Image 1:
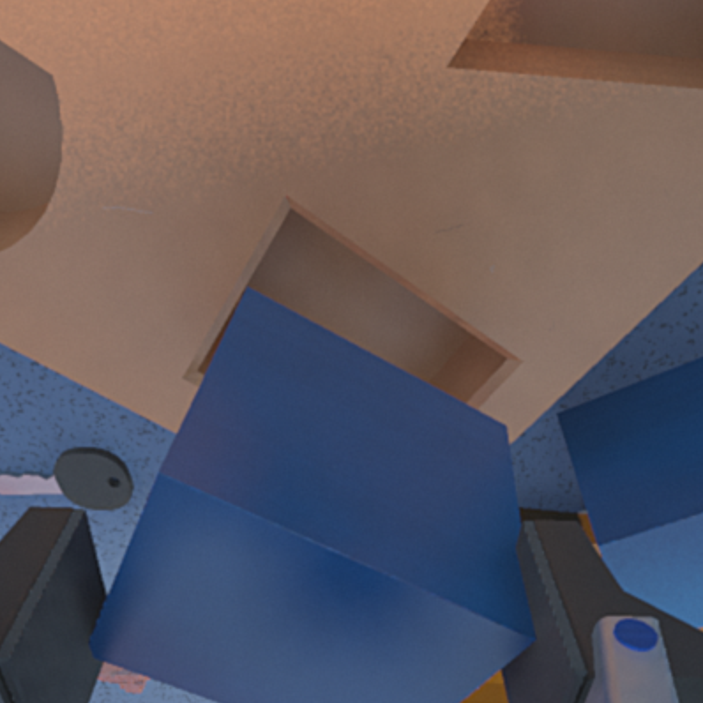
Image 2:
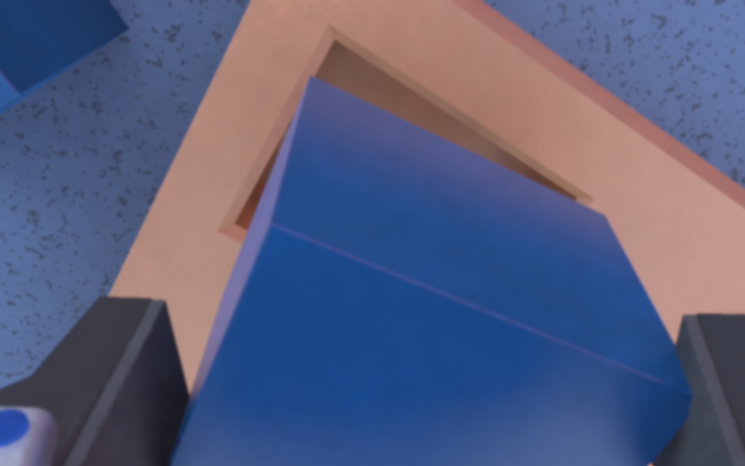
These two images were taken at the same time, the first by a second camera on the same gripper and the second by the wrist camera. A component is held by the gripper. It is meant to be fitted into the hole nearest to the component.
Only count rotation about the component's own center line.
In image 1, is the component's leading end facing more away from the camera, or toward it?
Away

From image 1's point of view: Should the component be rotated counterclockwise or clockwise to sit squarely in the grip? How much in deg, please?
Counterclockwise, 26 degrees

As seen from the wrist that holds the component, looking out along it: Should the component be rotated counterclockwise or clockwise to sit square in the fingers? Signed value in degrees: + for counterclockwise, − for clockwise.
26
